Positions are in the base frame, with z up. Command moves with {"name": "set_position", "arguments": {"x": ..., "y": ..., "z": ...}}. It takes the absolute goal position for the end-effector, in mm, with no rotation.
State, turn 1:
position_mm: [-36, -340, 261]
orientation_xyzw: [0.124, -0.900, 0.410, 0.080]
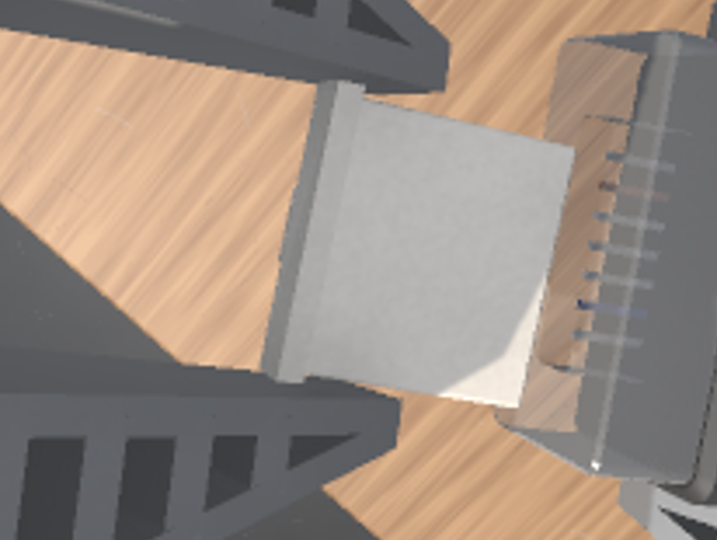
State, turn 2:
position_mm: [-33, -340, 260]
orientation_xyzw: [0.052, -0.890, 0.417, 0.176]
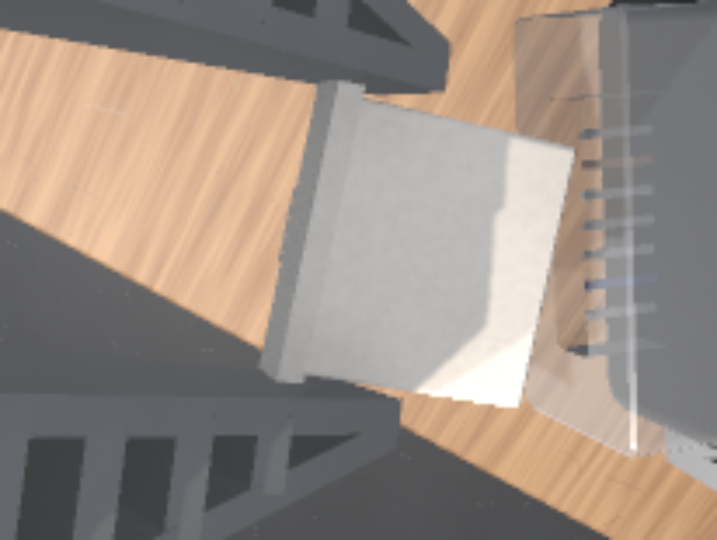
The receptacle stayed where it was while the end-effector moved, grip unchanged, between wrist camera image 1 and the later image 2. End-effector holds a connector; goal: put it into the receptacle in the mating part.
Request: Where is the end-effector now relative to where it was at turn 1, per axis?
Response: [3, 0, -1]
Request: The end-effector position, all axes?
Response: [-33, -340, 260]
